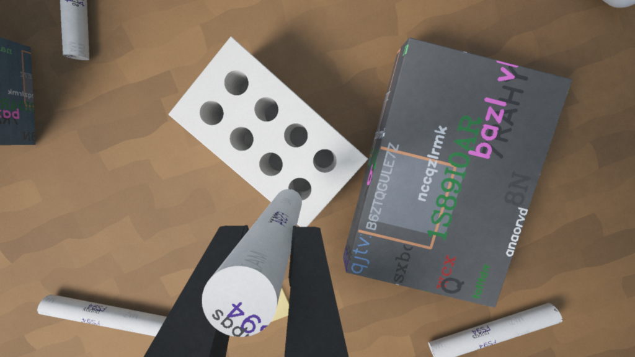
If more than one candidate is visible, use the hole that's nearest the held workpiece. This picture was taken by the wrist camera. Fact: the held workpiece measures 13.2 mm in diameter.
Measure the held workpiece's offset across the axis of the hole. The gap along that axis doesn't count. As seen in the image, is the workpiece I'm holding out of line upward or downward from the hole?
downward
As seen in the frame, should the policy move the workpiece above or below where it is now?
Above
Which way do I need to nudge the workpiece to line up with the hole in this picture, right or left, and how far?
Right, 3.9 mm
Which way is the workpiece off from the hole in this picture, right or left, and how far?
Left, 3.9 mm
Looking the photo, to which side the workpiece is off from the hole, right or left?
Left
